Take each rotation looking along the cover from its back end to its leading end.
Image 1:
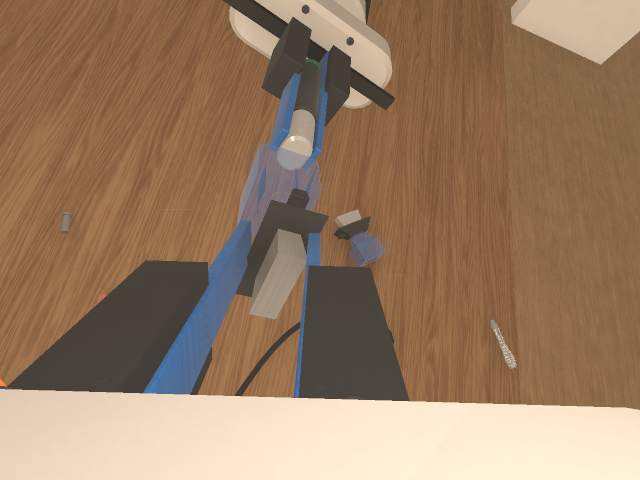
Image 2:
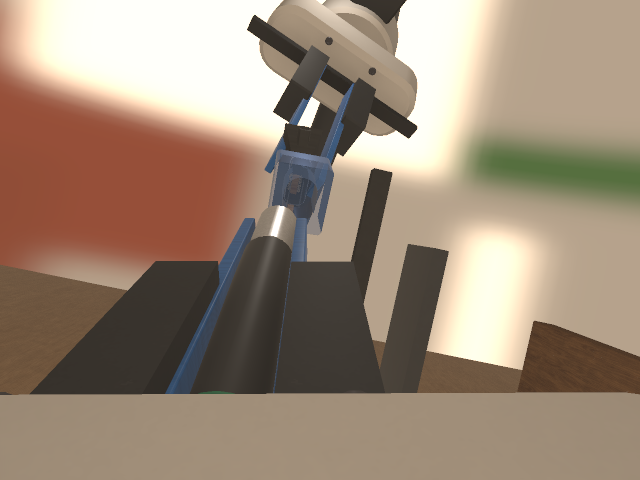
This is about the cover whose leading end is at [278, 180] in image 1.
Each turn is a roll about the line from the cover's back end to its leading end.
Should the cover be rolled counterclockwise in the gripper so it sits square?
yes
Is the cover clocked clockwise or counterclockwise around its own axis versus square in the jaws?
clockwise
